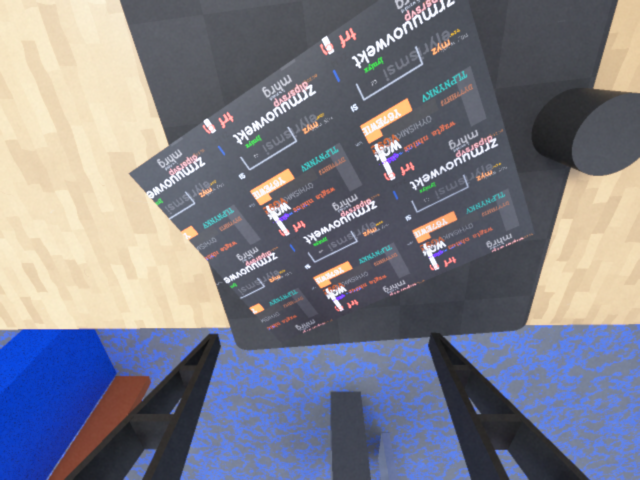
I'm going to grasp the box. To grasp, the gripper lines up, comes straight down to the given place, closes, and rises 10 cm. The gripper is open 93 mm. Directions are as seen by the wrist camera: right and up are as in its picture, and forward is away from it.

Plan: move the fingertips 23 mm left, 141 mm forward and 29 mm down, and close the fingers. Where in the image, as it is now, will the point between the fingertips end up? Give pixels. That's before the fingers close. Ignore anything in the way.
(296, 321)

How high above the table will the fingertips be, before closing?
17 mm

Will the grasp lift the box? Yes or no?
No
